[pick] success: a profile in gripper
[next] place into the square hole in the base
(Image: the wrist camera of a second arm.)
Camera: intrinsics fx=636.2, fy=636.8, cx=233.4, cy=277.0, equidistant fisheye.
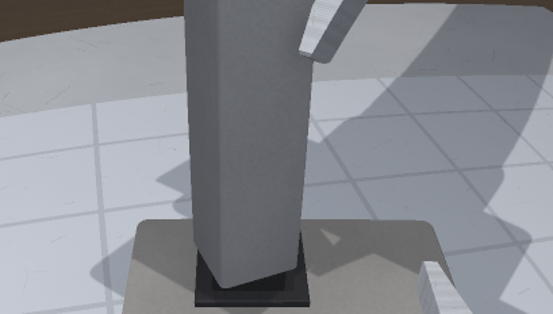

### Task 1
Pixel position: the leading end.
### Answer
(244, 252)
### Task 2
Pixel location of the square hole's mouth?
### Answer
(251, 262)
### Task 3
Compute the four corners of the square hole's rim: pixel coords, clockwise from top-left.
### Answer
(211, 236), (288, 236), (294, 290), (209, 290)
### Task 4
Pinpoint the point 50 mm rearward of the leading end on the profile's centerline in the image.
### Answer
(247, 63)
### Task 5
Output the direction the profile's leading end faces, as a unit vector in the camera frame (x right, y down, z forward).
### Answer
[0.00, 0.73, 0.68]
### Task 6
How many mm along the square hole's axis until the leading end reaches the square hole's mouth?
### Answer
3.1 mm
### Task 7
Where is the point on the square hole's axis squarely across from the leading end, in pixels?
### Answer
(251, 252)
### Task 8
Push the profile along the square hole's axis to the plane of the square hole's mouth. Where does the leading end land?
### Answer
(244, 262)
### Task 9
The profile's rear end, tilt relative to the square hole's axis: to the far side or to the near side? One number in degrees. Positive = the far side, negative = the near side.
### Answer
0
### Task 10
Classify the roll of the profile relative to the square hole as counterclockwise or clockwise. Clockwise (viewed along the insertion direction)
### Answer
counterclockwise
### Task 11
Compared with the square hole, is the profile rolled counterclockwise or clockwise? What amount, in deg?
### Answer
counterclockwise, 23°
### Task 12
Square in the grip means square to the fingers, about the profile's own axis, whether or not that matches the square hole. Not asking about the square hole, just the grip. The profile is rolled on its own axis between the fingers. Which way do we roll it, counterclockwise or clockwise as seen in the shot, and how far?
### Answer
Counterclockwise, 29°
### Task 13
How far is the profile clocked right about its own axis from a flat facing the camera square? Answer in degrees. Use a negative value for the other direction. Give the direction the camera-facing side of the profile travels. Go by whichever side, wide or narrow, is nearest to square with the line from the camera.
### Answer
24
